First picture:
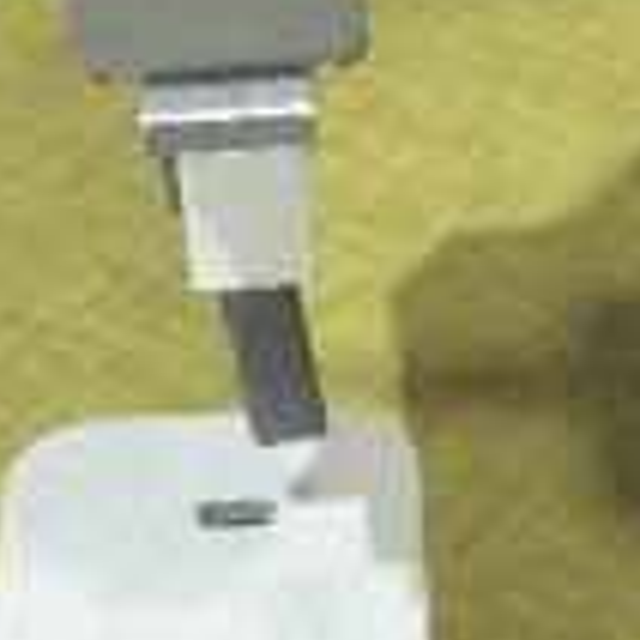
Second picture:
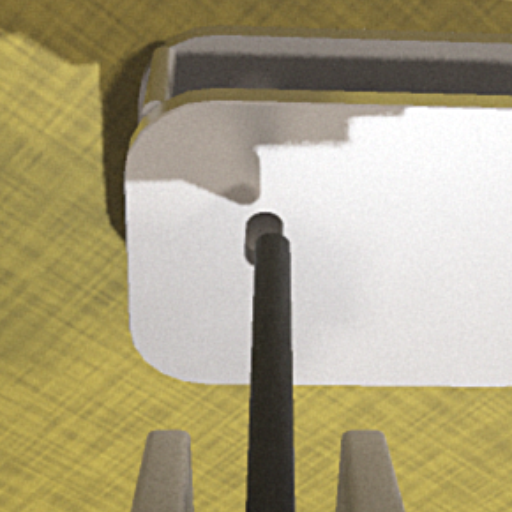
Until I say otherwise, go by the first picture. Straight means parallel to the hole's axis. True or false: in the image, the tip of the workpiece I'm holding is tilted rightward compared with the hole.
True
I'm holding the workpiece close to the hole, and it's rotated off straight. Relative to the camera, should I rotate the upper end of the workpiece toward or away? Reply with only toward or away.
toward
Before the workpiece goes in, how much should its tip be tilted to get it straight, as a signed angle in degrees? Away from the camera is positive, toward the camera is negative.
+4°
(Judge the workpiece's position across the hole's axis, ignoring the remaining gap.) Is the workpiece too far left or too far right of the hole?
right
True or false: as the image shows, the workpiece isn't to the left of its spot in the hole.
True
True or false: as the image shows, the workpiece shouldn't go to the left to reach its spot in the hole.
False
